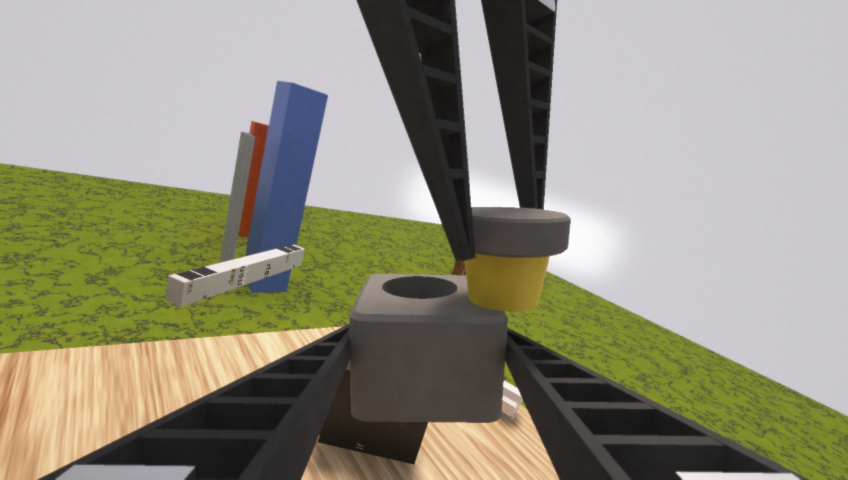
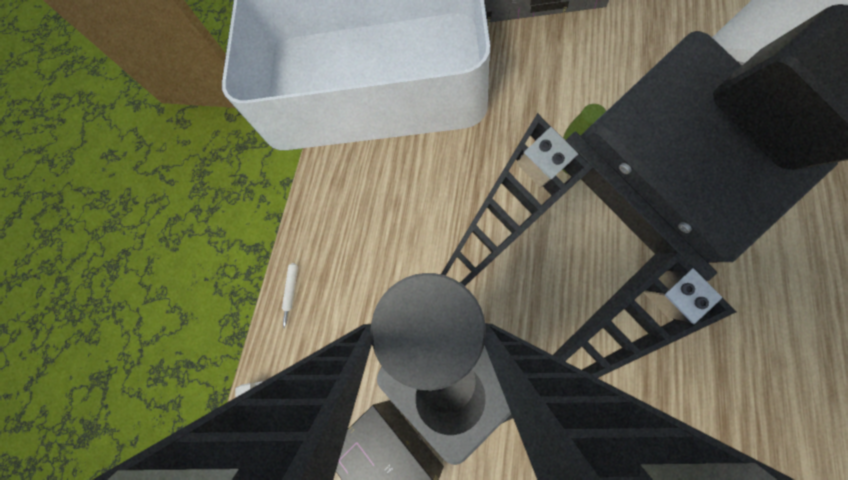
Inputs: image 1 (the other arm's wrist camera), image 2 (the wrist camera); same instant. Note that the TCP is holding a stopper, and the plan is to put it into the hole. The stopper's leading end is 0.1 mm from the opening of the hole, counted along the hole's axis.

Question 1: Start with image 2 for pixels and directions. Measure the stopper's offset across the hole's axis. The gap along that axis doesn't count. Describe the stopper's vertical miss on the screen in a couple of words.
Too far up
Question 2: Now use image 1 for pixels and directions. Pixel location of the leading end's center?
(502,299)
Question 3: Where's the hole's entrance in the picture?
(419,286)
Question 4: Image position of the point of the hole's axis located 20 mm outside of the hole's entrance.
(420,235)
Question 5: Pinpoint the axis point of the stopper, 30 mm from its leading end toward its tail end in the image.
(508,215)
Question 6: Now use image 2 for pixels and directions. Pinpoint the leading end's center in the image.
(426,323)
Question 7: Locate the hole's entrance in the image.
(450,398)
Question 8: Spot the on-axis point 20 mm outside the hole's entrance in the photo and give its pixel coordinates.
(454,413)
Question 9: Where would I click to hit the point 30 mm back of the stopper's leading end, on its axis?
(428,330)
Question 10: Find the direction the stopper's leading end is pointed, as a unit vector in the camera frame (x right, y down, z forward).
[-0.02, 0.11, 0.99]
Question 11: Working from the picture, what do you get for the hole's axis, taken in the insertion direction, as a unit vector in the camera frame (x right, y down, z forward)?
[-0.02, 0.11, 0.99]
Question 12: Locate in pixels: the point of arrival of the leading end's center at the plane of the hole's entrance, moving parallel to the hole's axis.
(426,323)
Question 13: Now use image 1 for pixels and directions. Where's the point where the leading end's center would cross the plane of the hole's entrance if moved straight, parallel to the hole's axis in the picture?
(502,299)
